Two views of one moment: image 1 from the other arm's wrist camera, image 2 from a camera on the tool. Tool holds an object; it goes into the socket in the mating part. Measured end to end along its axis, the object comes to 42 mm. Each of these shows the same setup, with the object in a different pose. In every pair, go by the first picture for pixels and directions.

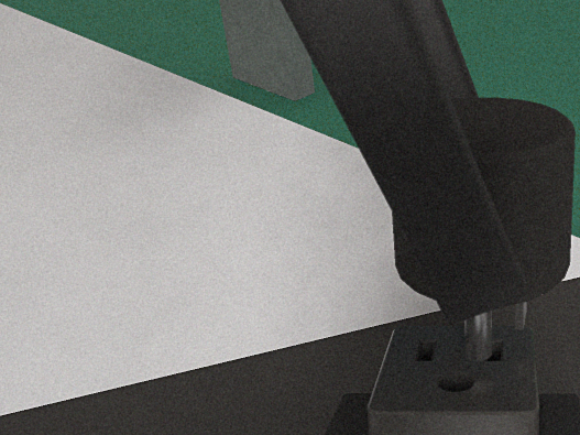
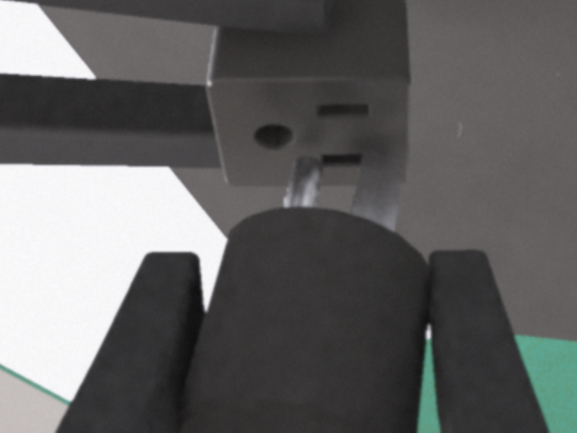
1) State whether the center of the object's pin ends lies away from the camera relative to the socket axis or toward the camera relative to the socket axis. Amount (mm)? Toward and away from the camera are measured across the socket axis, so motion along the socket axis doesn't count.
Away, 4.9 mm

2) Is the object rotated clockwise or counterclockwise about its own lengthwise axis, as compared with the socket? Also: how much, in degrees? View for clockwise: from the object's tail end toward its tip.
Clockwise, 8 deg

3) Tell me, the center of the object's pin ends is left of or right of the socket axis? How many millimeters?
Right, 4.8 mm

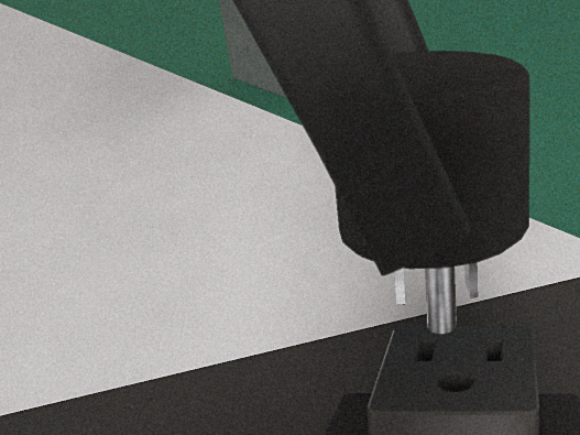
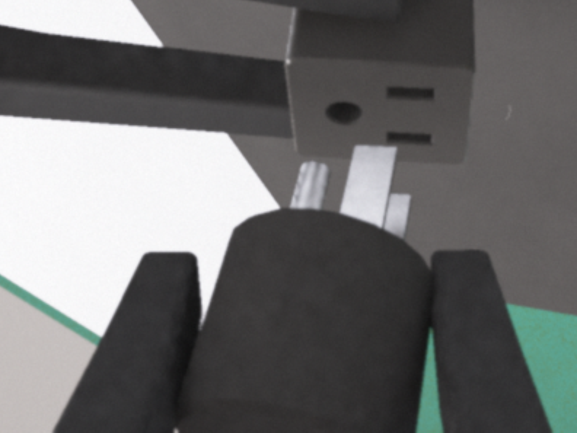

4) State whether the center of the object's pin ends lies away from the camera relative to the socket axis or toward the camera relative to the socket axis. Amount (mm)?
Toward, 3.2 mm

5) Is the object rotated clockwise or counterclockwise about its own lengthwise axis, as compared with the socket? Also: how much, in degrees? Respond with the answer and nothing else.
Counterclockwise, 10 deg

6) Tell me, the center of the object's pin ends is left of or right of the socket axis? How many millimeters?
Left, 3.2 mm

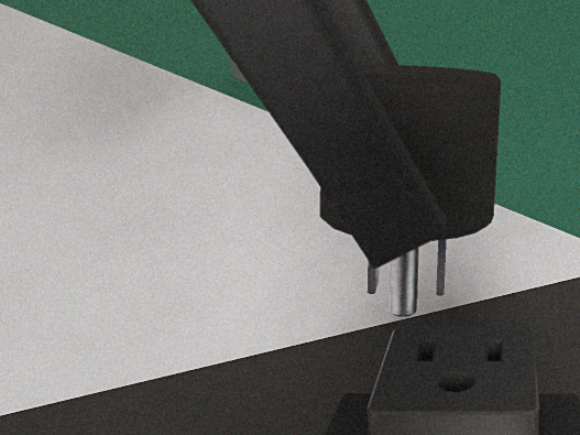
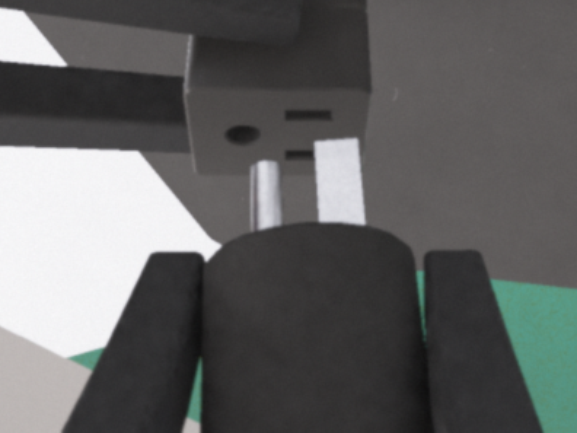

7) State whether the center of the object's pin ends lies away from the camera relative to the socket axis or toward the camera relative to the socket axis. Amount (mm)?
Away, 5.3 mm

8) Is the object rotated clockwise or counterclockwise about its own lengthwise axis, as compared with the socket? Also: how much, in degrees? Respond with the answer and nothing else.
Counterclockwise, 5 deg

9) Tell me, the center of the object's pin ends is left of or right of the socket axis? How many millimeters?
Left, 9.3 mm

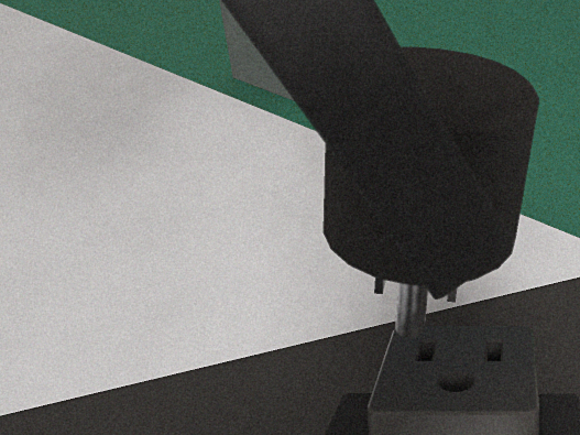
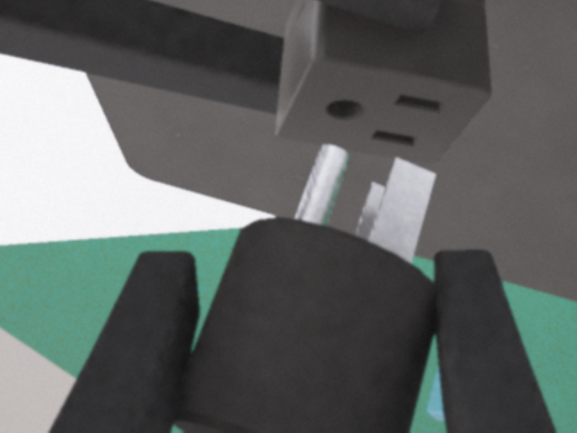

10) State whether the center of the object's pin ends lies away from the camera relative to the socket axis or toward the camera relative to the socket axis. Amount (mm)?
Toward, 2.5 mm

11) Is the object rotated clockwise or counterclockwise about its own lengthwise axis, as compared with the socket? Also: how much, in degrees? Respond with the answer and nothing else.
Counterclockwise, 1 deg

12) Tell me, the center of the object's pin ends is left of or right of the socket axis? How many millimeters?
Left, 7.6 mm

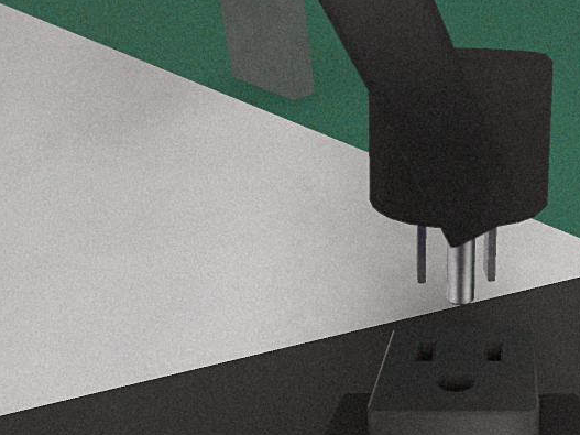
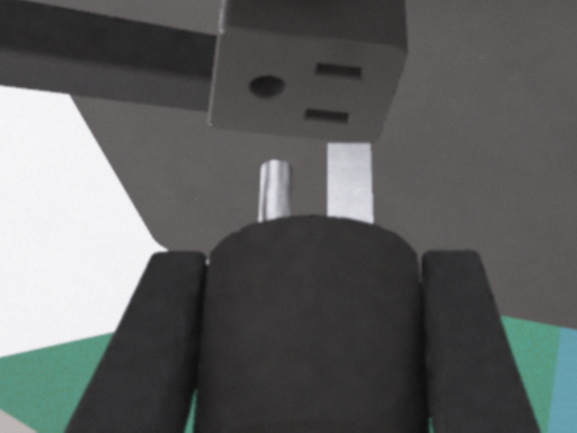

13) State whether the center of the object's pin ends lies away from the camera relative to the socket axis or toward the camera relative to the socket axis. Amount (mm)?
Away, 2.3 mm

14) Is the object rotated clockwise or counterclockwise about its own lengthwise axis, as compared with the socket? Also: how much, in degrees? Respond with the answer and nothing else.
Counterclockwise, 8 deg

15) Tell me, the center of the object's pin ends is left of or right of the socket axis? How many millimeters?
Right, 0.1 mm
